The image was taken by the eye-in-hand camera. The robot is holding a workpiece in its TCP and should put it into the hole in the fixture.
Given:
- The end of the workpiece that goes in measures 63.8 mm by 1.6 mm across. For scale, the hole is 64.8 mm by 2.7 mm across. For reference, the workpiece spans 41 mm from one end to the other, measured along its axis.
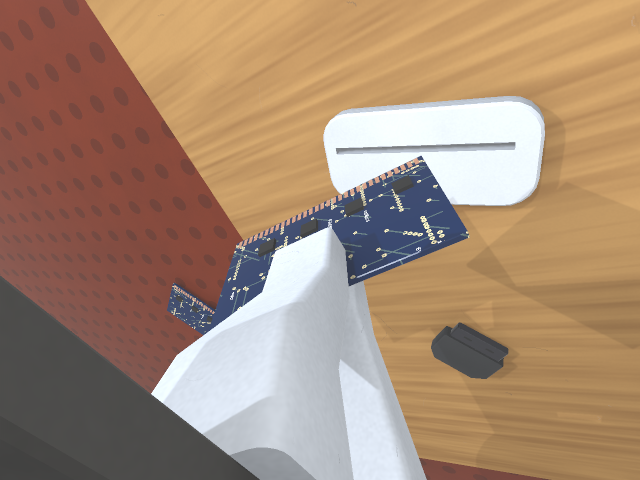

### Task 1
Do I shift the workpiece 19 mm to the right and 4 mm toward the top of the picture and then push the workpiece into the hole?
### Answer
No. Tilt the workpiece's rear end 23° to the left and 5° toward the bottom of the picture, pivoting on its leading end. Twist it 17° clockwise, as seen from its rear end. Then make that move, and push it straight in.
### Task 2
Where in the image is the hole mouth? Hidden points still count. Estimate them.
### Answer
[416, 148]
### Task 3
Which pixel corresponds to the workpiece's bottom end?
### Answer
[323, 204]
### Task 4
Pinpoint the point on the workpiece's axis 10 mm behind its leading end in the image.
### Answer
[324, 220]
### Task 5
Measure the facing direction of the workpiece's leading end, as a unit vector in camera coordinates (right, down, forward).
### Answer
[0.00, -0.55, 0.84]
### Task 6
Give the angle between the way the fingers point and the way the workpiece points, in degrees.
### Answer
0°
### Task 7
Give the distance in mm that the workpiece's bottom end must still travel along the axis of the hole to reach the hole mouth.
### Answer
43 mm
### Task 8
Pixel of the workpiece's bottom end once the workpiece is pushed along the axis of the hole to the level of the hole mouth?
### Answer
[367, 148]
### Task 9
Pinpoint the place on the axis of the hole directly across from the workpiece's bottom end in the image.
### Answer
[384, 208]
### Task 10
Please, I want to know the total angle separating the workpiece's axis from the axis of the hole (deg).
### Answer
24°
